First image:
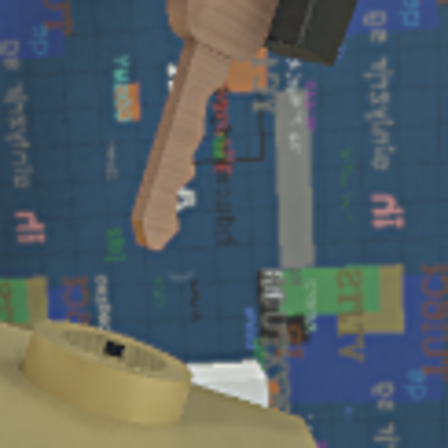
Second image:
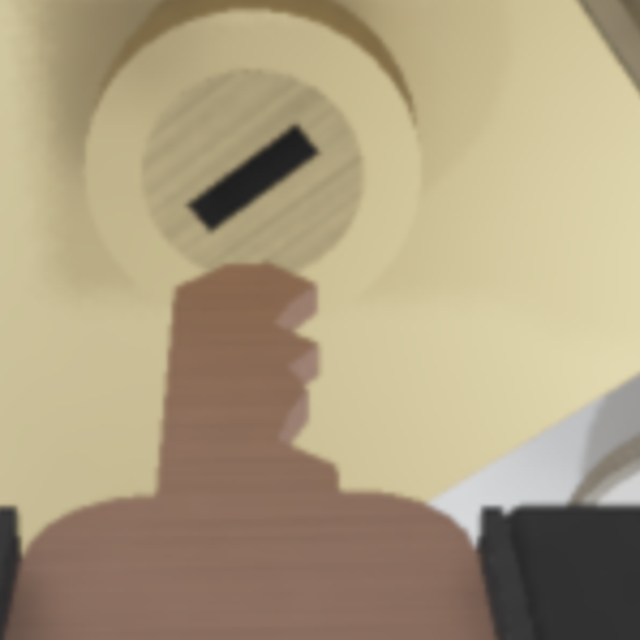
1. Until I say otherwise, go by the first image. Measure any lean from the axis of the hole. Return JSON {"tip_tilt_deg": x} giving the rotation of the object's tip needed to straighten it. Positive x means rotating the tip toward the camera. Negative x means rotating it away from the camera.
{"tip_tilt_deg": -2}
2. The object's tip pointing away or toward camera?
toward
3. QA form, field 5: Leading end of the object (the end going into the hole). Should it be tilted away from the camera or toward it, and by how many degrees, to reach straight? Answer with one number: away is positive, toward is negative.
2°
